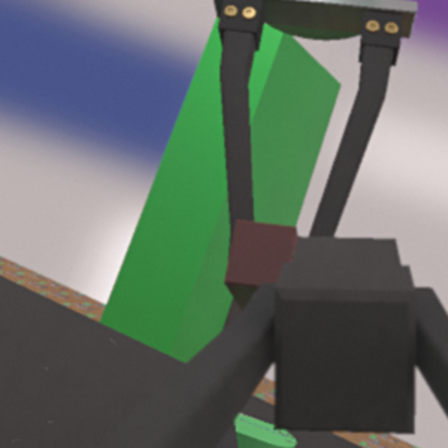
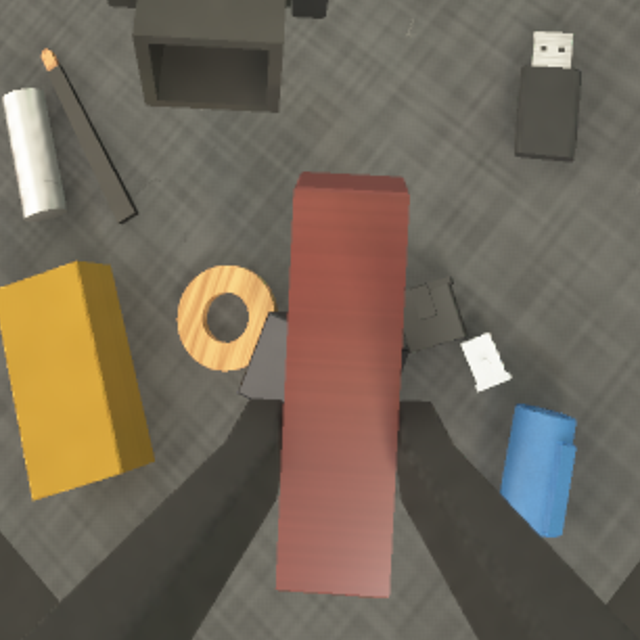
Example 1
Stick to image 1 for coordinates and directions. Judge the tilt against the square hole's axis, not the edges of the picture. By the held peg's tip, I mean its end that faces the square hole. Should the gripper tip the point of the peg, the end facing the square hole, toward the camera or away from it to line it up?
Away from it

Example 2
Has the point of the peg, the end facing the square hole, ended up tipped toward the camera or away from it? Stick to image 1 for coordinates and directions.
Toward the camera

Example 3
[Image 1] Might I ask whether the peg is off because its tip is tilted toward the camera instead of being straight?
Yes

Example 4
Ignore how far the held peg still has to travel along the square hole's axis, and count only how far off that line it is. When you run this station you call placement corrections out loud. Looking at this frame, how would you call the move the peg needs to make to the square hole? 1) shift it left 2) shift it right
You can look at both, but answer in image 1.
2

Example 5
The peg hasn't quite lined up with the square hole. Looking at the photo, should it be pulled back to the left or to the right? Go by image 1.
It should be pulled back to the right.

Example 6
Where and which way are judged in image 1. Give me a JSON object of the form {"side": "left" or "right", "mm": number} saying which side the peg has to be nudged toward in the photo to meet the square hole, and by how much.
{"side": "right", "mm": 26.2}
